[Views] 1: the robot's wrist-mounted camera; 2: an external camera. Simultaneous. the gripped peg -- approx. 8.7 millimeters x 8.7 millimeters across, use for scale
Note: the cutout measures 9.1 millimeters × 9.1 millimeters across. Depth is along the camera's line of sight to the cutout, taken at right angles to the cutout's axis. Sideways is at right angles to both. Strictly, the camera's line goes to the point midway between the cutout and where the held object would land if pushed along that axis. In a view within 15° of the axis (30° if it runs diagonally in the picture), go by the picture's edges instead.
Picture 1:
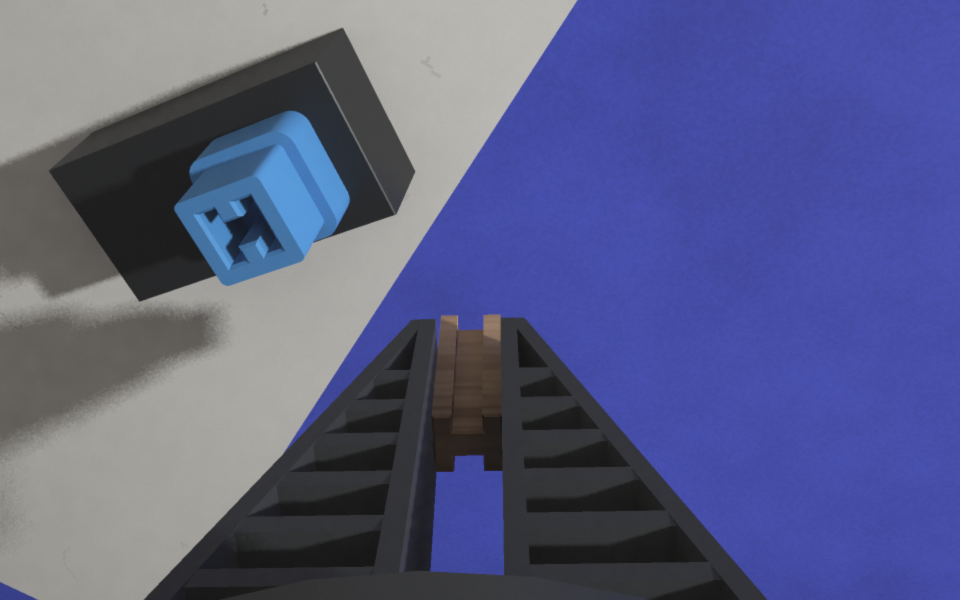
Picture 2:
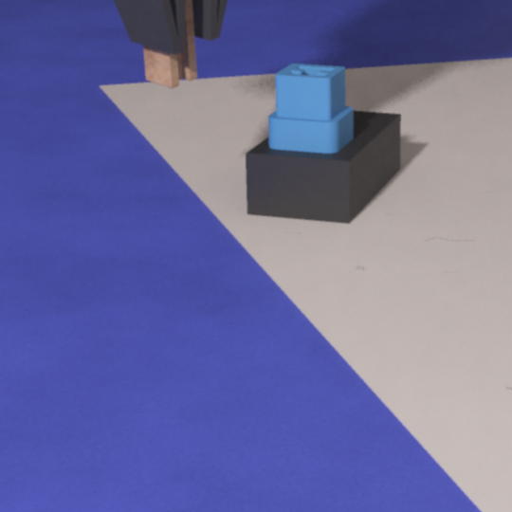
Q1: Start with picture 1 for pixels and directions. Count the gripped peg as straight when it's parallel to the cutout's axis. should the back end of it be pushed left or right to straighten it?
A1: left
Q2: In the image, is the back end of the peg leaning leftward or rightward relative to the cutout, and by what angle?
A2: Rightward, 4°
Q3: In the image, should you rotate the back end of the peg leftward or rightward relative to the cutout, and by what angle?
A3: Leftward, 4°
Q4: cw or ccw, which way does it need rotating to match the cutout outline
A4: ccw
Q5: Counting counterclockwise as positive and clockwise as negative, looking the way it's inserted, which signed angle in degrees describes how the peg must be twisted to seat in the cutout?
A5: 22°
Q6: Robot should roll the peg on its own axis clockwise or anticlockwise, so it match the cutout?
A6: anticlockwise
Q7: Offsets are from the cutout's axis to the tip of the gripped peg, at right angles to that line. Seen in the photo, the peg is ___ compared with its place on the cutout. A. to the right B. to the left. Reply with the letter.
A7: A
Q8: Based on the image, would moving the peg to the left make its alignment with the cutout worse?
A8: No
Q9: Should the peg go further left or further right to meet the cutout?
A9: left
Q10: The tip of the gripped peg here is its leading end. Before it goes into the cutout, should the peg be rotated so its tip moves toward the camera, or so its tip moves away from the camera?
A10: It should be rotated so its tip moves toward the camera.
